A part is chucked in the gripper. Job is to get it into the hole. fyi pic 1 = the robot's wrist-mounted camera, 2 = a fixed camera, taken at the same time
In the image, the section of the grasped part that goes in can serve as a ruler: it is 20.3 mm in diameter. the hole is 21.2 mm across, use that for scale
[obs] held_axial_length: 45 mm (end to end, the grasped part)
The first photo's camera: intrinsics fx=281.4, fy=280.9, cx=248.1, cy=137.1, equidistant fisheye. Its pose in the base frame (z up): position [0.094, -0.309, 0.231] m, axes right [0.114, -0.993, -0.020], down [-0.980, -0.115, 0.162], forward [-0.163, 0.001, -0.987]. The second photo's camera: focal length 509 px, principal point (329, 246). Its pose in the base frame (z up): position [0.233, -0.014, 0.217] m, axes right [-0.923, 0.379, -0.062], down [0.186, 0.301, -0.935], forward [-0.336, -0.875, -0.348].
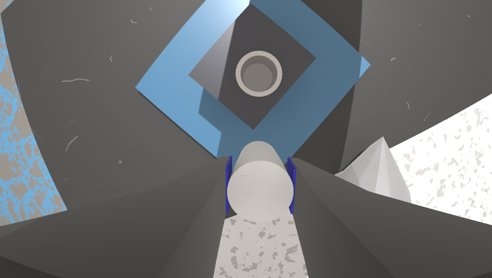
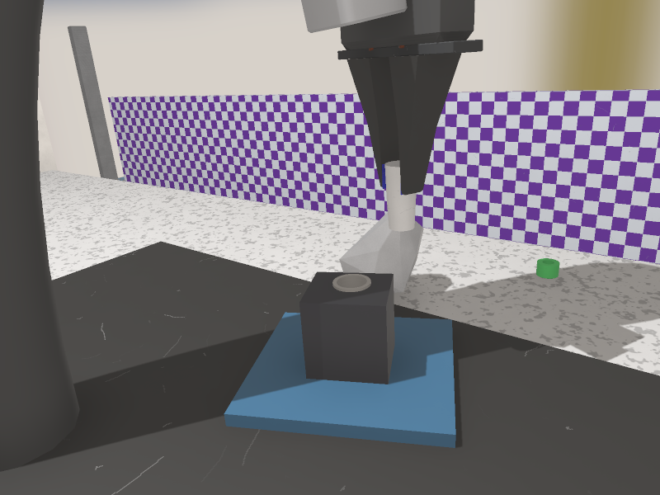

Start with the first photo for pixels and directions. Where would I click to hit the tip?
(258, 159)
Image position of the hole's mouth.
(258, 73)
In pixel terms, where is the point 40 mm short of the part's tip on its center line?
(260, 187)
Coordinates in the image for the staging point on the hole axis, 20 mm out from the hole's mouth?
(259, 71)
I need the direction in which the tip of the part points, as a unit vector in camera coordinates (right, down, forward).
[0.02, -0.16, 0.99]
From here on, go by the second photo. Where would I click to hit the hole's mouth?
(351, 281)
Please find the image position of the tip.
(401, 227)
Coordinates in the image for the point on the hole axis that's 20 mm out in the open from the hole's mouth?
(350, 254)
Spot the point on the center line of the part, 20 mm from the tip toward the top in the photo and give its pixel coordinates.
(401, 199)
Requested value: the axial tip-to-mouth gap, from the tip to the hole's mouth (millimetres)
31 mm
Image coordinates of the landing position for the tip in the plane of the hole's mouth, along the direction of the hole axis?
(402, 267)
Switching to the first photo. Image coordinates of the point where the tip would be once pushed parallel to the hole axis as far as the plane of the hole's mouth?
(257, 147)
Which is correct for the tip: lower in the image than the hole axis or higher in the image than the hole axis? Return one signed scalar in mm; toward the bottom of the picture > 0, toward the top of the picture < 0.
43
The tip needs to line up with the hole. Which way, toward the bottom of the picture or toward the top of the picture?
Up
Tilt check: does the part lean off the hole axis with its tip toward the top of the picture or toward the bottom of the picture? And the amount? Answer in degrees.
0.0 degrees
